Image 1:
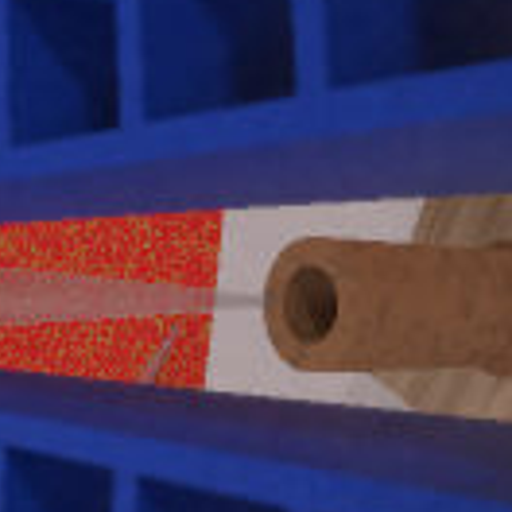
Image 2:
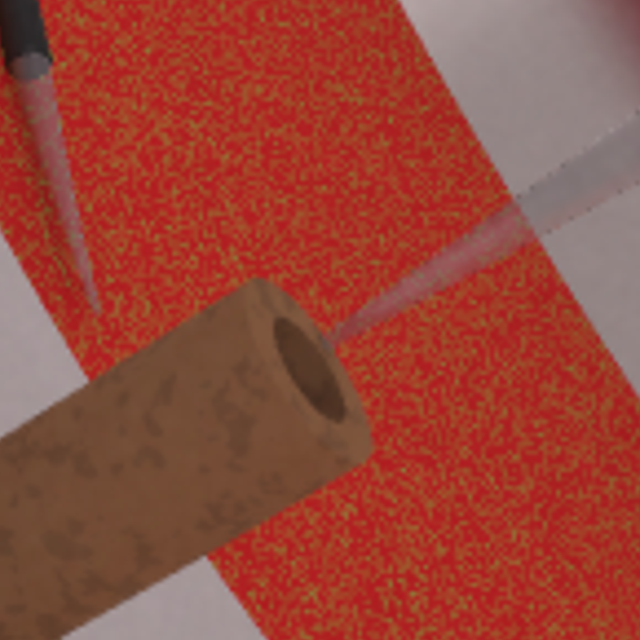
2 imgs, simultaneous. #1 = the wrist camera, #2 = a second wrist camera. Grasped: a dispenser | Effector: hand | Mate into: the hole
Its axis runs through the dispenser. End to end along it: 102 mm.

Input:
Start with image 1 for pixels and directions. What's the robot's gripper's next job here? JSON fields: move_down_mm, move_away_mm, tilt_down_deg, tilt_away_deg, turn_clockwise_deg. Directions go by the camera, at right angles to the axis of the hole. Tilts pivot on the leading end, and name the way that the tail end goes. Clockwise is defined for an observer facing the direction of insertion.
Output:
{"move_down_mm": 0.3, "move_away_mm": -8.0, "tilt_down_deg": 0, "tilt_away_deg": 0, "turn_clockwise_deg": 0}
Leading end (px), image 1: [270, 301]
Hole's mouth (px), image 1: [309, 304]
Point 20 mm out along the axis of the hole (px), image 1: [213, 302]
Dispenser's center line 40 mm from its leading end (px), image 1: [63, 297]
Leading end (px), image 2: [324, 343]
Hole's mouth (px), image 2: [309, 369]
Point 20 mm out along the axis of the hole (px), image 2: [485, 261]
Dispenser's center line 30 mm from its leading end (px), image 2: [577, 186]
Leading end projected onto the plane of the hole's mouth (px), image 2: [323, 344]
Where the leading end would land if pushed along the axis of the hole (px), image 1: [271, 301]
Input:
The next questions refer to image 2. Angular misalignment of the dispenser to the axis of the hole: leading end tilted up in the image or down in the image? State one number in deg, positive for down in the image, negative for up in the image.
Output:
0
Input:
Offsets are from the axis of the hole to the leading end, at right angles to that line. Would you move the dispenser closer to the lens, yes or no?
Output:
Yes
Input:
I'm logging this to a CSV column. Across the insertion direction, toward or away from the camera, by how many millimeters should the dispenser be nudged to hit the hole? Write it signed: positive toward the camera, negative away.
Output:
8
